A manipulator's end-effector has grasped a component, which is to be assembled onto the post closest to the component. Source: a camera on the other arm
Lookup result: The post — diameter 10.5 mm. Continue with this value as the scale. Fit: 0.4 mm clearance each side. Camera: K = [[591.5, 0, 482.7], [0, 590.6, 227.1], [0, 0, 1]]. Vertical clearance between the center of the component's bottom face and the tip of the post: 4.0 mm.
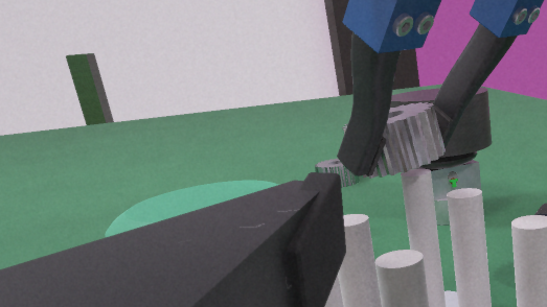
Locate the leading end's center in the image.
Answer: (401, 161)

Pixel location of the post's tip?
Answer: (415, 172)

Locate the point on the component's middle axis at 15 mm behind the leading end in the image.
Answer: (389, 119)

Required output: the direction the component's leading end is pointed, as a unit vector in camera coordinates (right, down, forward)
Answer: [0.22, 0.90, 0.37]

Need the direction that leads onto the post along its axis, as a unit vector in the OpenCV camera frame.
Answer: [0.08, 0.94, 0.33]

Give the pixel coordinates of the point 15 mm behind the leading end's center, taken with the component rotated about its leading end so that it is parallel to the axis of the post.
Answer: (395, 118)

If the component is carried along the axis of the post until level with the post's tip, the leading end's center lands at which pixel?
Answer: (402, 172)

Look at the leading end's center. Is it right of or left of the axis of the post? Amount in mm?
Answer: left, 4 mm

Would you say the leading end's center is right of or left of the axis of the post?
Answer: left

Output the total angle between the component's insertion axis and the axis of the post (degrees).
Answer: 9°
